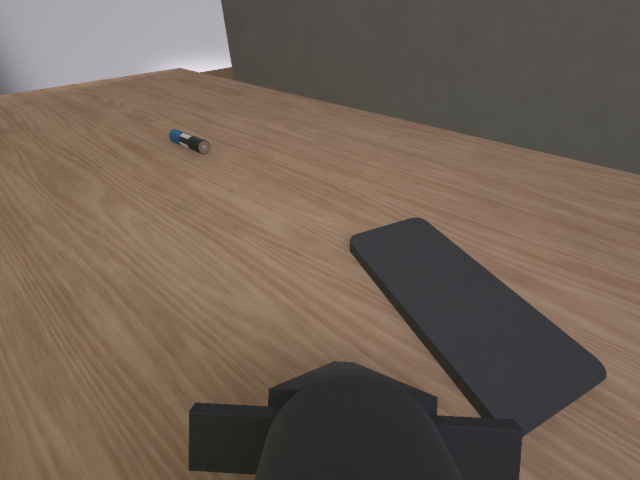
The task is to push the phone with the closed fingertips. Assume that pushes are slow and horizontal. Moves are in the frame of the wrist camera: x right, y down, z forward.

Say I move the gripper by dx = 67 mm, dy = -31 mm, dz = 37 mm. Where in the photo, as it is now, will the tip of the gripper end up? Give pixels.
(439, 297)

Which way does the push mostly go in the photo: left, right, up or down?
right

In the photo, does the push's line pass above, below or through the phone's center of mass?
Through it

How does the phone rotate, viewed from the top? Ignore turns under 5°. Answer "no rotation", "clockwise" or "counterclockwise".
no rotation

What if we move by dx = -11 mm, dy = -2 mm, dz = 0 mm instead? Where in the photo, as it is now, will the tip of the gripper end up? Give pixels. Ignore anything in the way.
(323, 363)
